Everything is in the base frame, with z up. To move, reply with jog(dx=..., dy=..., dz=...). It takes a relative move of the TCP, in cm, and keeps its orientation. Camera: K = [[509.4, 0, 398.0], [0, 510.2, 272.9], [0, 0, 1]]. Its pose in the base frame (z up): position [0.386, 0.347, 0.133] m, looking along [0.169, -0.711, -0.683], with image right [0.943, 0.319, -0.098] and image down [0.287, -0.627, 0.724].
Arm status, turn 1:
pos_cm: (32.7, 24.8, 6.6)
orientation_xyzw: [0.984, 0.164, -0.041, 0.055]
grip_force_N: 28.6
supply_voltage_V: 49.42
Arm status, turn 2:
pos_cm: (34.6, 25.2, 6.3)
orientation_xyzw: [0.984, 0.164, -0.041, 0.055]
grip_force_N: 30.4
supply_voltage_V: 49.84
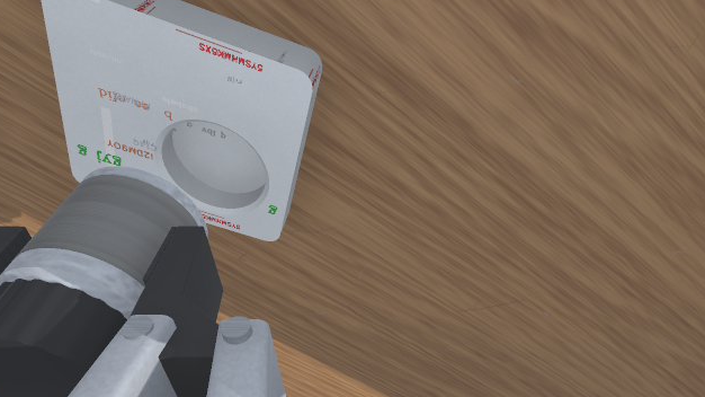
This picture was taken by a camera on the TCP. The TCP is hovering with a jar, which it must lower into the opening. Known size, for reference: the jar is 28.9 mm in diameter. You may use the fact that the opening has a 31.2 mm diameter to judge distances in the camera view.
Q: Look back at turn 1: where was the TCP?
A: (32.7, 24.8, 6.6)
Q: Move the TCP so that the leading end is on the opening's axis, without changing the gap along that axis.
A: jog(dx=0.4, dy=-1.2, dz=0.0)
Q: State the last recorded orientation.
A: [0.984, 0.164, -0.041, 0.055]
